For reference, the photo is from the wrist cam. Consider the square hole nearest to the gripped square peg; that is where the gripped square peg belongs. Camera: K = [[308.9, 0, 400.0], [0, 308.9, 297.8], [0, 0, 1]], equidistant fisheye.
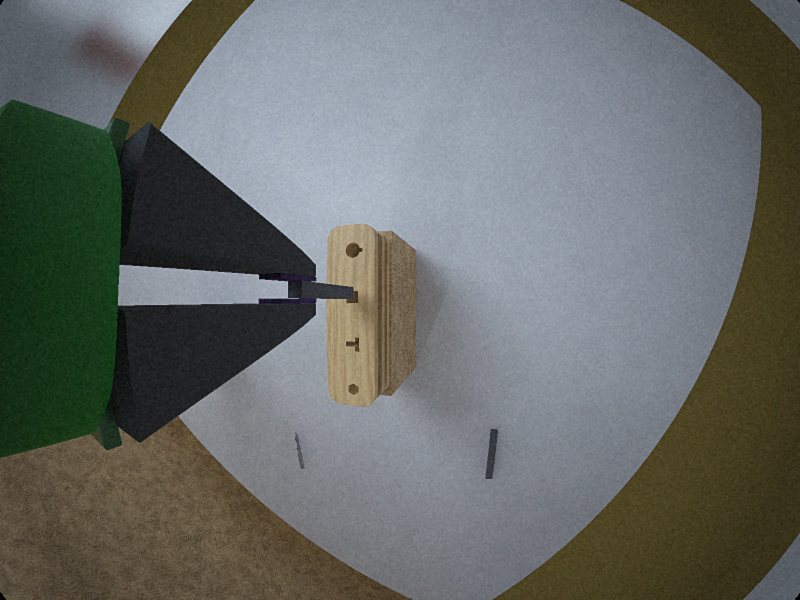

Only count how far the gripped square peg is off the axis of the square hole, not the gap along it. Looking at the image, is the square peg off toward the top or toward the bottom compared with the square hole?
It's off toward the top of the image.
